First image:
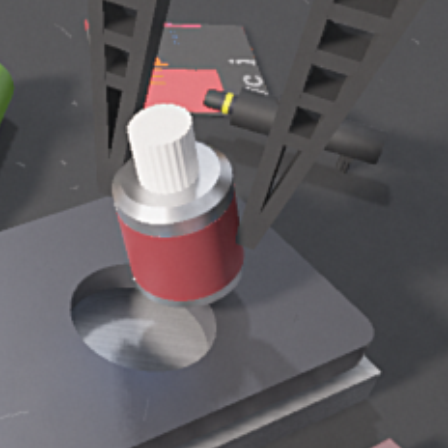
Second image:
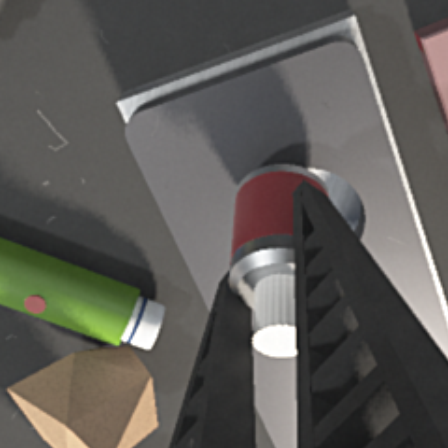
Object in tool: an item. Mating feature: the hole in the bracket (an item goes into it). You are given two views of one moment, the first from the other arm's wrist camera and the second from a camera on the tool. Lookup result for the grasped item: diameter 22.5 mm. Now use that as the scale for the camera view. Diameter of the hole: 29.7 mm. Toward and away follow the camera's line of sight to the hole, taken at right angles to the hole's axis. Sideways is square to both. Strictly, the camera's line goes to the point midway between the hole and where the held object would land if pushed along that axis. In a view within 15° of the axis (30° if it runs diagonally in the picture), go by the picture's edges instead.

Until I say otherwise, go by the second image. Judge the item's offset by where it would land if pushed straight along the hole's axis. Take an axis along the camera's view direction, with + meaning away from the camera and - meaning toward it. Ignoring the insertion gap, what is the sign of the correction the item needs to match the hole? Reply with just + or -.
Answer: +

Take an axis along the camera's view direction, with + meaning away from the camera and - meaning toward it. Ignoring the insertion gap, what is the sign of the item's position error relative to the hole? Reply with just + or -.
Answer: -

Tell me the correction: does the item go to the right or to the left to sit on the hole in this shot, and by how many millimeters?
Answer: To the right, 5 millimeters

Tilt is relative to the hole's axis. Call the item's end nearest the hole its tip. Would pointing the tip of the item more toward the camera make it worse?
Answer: Yes

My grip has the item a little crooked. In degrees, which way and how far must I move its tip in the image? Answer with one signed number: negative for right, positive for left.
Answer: 4°

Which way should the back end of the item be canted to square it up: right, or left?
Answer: It should be canted right.
